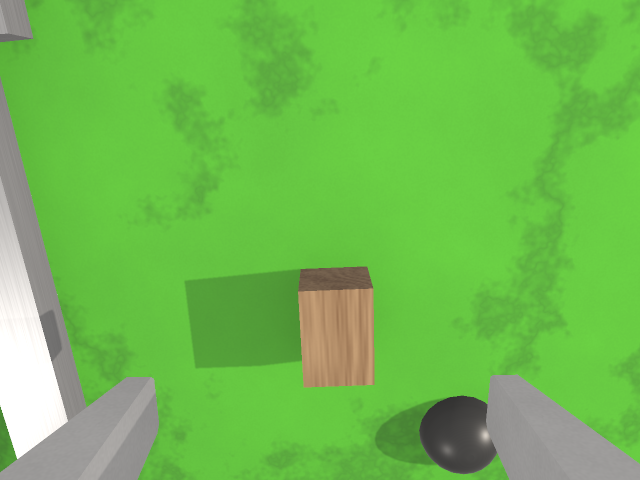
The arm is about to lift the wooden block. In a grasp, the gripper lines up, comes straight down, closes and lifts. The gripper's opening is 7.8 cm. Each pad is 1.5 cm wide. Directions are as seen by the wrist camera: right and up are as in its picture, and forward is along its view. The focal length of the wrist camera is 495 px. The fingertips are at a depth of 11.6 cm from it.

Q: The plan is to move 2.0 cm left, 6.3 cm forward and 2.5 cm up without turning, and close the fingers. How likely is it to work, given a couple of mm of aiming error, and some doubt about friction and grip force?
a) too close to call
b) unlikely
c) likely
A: b

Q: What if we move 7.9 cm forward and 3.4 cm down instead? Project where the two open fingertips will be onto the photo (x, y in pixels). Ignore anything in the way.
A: (222, 422) and (420, 421)

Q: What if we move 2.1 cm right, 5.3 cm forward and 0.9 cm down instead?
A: (270, 377) and (498, 375)
